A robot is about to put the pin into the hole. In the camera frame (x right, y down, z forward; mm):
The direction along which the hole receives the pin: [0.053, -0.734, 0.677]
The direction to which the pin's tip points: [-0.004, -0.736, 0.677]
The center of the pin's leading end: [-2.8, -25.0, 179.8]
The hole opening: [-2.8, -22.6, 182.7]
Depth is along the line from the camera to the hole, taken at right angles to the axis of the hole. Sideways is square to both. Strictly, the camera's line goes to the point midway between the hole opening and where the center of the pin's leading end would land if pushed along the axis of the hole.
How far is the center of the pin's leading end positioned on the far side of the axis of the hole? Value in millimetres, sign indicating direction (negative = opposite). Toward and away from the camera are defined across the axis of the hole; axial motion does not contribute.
-3.7
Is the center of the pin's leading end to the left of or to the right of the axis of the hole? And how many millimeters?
0.3 mm left
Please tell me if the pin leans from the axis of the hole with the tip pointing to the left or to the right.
Left
